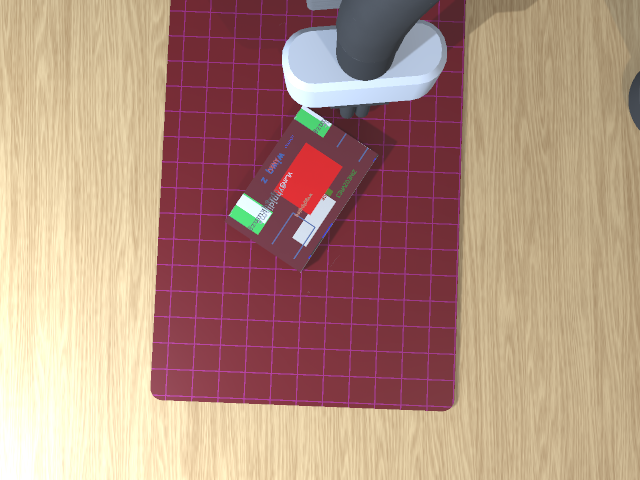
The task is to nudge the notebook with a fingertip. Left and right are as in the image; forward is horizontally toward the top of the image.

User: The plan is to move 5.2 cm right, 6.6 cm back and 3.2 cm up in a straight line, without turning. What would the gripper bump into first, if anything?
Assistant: Nothing
